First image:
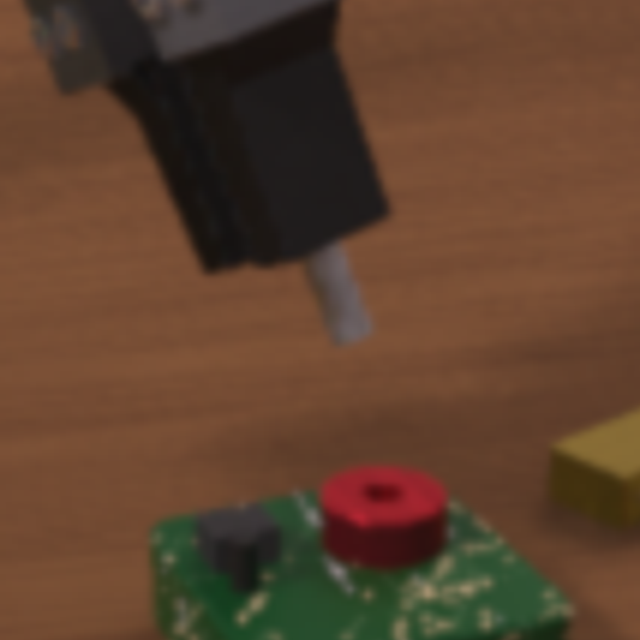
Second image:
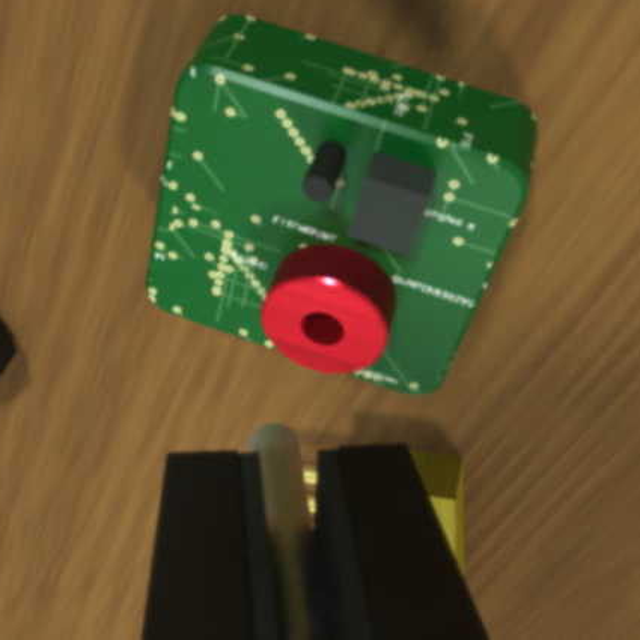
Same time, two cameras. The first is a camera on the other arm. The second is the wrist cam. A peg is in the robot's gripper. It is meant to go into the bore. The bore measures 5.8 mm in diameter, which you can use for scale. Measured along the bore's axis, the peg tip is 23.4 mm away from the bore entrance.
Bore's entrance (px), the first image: (382, 492)
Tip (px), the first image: (352, 337)
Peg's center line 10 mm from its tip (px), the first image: (325, 265)
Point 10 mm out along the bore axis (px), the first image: (382, 424)
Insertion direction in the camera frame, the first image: [0.08, 0.93, 0.35]
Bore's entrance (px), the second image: (322, 328)
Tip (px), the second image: (273, 443)
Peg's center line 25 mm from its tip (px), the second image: (296, 625)
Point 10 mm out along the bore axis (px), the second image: (303, 384)
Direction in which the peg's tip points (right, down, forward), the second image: [-0.07, -0.49, 0.87]
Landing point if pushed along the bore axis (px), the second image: (323, 303)
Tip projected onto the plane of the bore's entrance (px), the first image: (354, 501)
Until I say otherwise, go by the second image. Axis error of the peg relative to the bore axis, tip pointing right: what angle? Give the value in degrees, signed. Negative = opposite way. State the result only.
-17
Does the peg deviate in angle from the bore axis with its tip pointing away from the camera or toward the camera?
Away
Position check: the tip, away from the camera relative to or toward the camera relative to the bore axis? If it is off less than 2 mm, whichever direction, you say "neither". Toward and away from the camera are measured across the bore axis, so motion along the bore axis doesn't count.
Toward
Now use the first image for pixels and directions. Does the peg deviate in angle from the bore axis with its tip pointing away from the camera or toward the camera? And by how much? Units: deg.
Toward, 11°
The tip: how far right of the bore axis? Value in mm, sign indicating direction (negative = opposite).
-4
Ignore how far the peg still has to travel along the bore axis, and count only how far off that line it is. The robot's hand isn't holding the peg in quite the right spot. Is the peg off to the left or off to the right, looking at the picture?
It's off to the left.
